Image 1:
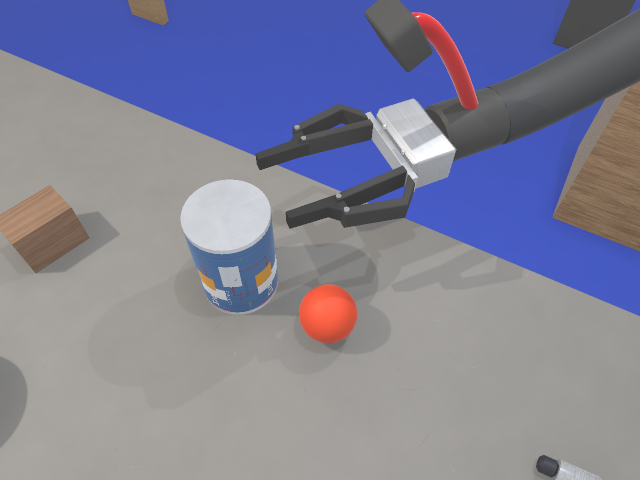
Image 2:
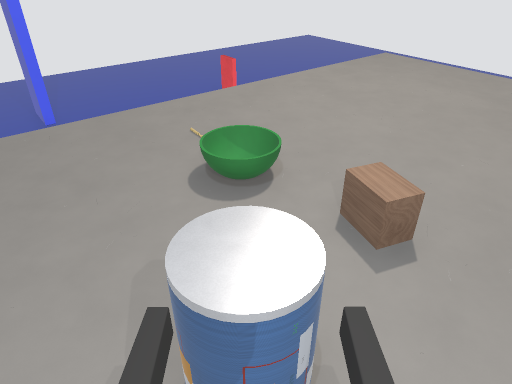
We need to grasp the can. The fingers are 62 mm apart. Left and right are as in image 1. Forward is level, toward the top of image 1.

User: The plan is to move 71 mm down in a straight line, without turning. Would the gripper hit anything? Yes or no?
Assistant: No
